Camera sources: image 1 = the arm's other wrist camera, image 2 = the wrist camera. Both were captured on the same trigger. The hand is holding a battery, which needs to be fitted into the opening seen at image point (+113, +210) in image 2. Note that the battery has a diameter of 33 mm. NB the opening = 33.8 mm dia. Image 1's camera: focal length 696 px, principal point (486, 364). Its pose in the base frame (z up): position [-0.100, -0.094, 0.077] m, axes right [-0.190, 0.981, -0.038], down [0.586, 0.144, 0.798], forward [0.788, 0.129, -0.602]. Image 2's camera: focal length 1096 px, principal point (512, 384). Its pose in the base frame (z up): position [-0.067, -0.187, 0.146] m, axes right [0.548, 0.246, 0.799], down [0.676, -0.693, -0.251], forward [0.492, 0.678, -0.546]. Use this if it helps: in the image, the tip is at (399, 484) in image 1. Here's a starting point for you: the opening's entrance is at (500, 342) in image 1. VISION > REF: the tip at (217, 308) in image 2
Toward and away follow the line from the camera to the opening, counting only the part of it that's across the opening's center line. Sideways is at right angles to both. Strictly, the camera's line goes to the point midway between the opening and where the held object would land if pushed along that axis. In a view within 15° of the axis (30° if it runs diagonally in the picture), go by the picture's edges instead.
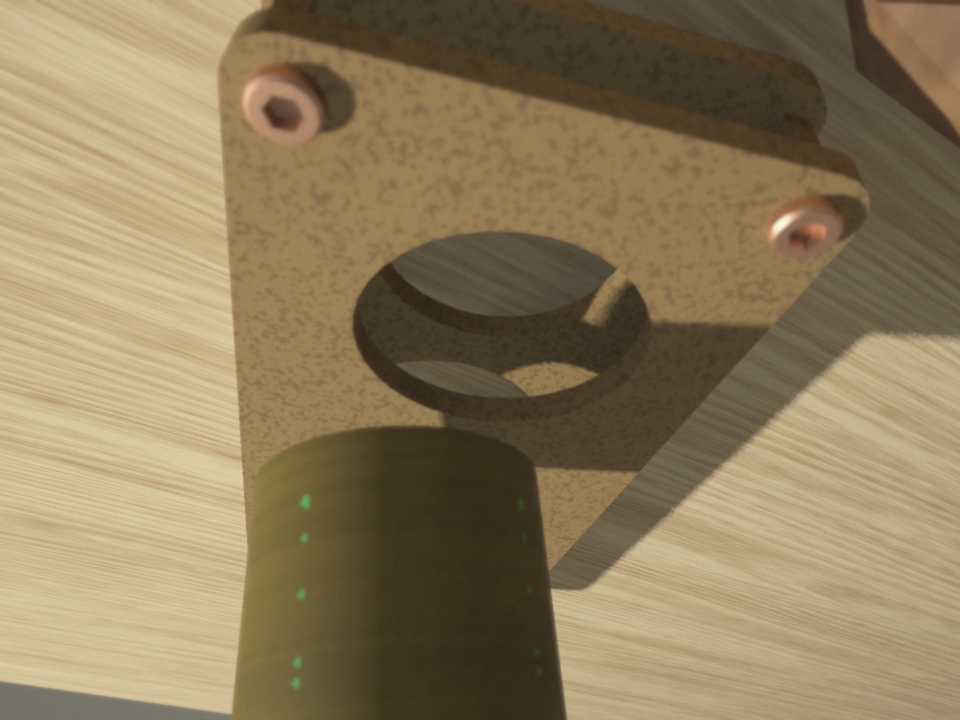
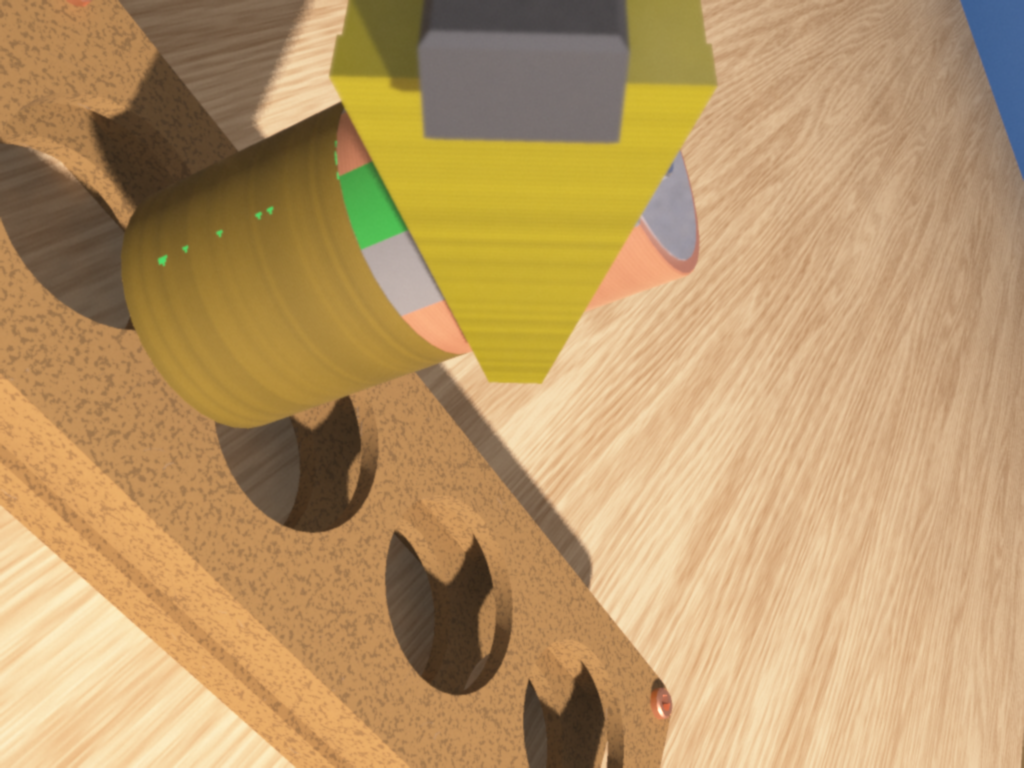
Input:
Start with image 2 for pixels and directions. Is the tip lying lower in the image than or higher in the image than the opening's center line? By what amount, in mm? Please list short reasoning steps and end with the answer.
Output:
Tip at (217, 308), opening at (113, 210)
Gap along the axis ≈ 11.7 mm
Pushed straight in, it lands at (161, 332)
Its miss has a component of 130.7 px down in the image
Scale that way ≈ 7.56 px/mm
Offset = 130.7 / 7.56 = 17.3 mm
Answer: 17.3 mm lower

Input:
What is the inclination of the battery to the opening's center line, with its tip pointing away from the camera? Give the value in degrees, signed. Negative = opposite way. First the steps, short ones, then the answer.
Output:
If it were straight, the battery would be seen about 44° from end-on
It's seen about 53° from end-on
Its tail end leans 53 - 44 = 9° farther from the camera, so its tip points closer to the camera
Answer: -9

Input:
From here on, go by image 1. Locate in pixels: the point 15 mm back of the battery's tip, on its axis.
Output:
(400, 614)

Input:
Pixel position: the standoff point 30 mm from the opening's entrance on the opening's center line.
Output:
(492, 606)

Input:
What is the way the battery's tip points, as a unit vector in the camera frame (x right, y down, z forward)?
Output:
[-0.08, -0.85, 0.52]

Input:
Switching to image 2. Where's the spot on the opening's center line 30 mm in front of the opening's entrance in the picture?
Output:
(262, 127)

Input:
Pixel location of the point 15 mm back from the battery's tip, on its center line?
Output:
(307, 270)

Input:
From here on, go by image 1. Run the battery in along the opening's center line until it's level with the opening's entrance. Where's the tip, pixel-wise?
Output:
(409, 403)
